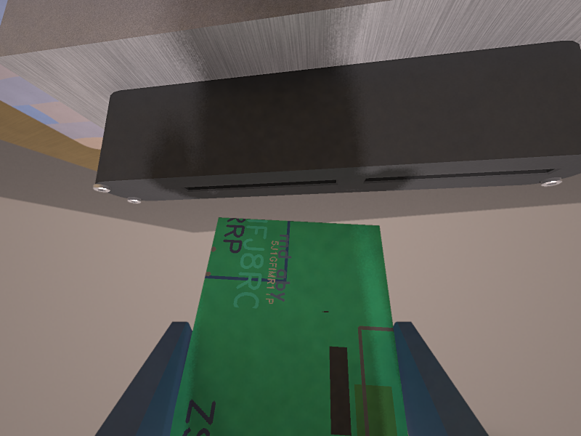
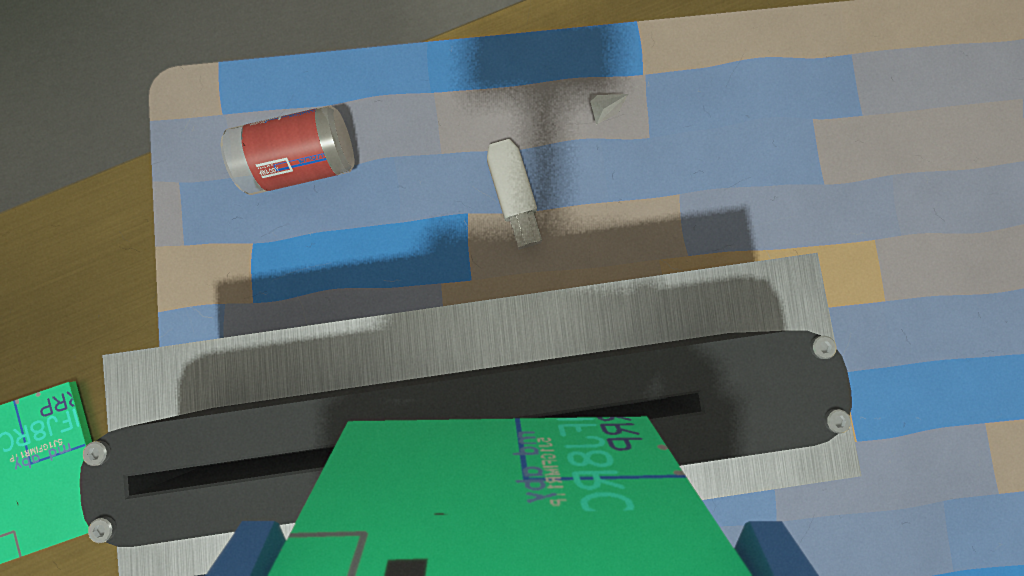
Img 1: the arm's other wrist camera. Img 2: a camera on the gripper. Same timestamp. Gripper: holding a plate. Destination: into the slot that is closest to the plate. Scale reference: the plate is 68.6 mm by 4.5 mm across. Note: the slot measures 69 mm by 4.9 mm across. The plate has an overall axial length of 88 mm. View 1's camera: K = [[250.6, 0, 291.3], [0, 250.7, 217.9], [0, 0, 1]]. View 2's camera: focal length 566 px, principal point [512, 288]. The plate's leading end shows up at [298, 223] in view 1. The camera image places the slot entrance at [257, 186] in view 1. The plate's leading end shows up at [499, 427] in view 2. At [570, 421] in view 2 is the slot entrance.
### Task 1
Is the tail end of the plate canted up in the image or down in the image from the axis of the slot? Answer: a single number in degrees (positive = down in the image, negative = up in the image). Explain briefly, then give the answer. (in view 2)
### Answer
Leading end at [499, 427]
30 mm back along its center line: [504, 503]
If it were straight, that would be at [495, 453]
The difference has a component of 52.4 px down in the image
At about 5.75 px/mm, that's 52.4 / 5.75 = 9.1 mm
Its tail end leans asin(9.1 / 30) = 18° that way, so its leading end points up in the image
So: 18
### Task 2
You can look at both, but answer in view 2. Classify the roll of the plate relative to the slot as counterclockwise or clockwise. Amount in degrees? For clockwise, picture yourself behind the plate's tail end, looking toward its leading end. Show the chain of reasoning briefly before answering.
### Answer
Across its leading end, its midline runs from [348, 430] to [646, 425]
Matched to the slot, that would run from [351, 449] to [645, 405]
So it's rolled about 8° clockwise
So: clockwise, 8°
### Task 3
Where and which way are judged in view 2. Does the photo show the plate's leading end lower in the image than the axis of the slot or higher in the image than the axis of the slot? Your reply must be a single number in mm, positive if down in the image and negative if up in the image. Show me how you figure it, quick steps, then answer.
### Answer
Leading end at [499, 427], slot at [570, 421]
Gap along the axis ≈ 16.7 mm
Pushed straight in, it lands at [500, 418]
Its miss has a component of 3.6 px up in the image
Scale that way ≈ 3.91 px/mm
Offset = 3.6 / 3.91 = 0.9 mm
So: -0.9
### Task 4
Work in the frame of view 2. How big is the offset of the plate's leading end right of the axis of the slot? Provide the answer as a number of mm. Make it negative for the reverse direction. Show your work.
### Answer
Leading end at [499, 427], slot at [570, 421]
Gap along the axis ≈ 16.7 mm
Pushed straight in, it lands at [500, 418]
Its miss has a component of 69.1 px left
Scale that way ≈ 3.84 px/mm
Offset = 69.1 / 3.84 = 18.0 mm
So: -18.0
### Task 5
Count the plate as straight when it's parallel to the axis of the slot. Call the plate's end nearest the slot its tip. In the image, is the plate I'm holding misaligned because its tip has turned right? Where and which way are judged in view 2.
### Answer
No
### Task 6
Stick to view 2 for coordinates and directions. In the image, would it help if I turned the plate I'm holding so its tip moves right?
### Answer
Yes
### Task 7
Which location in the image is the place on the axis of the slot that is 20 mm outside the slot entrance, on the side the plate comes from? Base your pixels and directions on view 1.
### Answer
[256, 230]
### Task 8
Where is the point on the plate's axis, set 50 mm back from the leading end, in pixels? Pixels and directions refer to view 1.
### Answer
[292, 354]
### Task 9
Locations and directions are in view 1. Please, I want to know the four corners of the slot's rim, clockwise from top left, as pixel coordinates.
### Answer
[182, 188], [336, 180], [336, 184], [188, 191]
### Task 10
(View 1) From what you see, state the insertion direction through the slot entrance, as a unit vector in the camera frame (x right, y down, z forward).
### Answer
[0.00, -0.98, 0.21]
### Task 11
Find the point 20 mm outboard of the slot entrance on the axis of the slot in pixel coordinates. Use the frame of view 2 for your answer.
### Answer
[579, 434]
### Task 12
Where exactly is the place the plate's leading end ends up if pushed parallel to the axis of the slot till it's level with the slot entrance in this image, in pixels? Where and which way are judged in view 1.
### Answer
[298, 186]
